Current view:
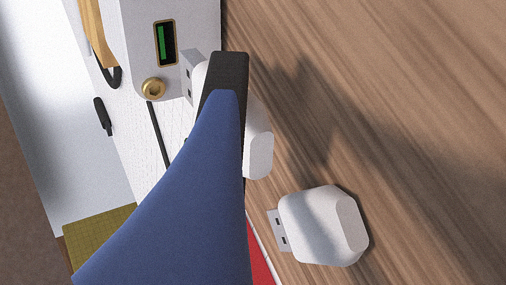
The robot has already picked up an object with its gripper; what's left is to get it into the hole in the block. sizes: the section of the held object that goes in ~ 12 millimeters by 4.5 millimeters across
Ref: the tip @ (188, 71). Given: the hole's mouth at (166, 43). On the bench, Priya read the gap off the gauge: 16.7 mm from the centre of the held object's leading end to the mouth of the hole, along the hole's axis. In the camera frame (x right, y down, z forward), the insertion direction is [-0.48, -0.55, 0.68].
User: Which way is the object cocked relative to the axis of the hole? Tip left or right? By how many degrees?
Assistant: 0°
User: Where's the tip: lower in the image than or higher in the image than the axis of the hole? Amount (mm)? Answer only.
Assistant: Lower, 0.2 mm
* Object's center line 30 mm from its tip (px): (244, 136)
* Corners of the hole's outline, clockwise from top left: (155, 23), (172, 20), (176, 62), (159, 65)
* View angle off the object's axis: 34°
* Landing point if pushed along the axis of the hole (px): (166, 44)
